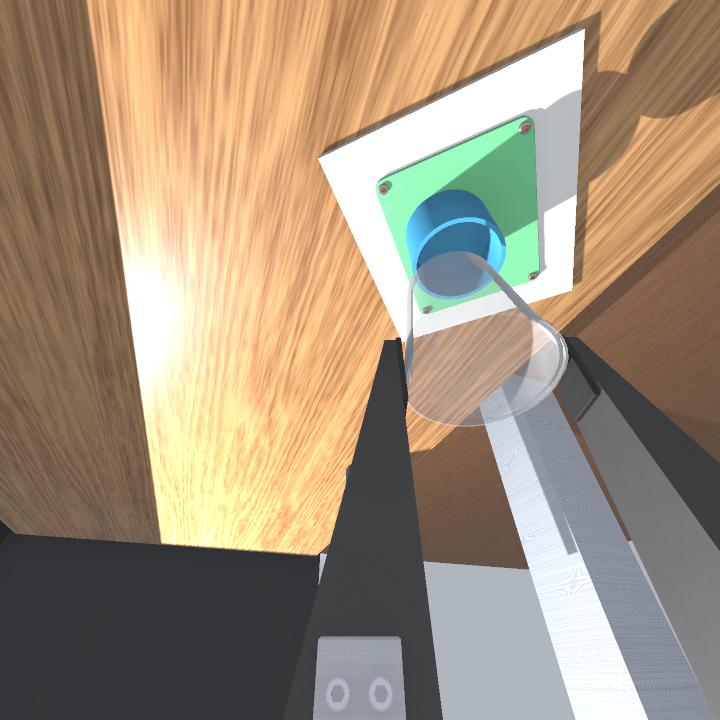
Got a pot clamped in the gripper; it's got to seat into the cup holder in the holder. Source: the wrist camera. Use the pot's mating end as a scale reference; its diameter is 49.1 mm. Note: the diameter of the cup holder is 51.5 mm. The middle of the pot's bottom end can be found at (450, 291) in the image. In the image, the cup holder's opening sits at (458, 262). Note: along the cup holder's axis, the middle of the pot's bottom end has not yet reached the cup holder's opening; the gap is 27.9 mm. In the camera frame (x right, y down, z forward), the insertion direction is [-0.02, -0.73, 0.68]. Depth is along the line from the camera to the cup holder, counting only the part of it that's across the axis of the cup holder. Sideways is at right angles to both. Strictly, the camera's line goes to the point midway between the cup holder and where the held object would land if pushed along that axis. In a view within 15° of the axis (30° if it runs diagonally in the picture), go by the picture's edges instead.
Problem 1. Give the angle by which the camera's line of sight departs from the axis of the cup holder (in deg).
35

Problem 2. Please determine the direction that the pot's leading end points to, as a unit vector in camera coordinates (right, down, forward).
[0.00, -0.69, 0.73]

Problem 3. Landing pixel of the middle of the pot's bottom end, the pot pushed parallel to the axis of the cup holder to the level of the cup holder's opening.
(441, 264)

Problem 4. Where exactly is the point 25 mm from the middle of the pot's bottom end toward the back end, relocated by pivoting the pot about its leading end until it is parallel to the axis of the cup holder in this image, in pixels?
(459, 321)

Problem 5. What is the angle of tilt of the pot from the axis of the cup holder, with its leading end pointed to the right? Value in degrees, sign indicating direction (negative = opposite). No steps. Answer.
-1

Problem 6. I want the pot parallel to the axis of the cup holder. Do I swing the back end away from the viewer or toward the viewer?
Away

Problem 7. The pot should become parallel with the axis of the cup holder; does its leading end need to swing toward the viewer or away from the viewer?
Toward

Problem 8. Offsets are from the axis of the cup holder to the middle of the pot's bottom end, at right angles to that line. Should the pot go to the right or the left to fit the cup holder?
It should go to the right.
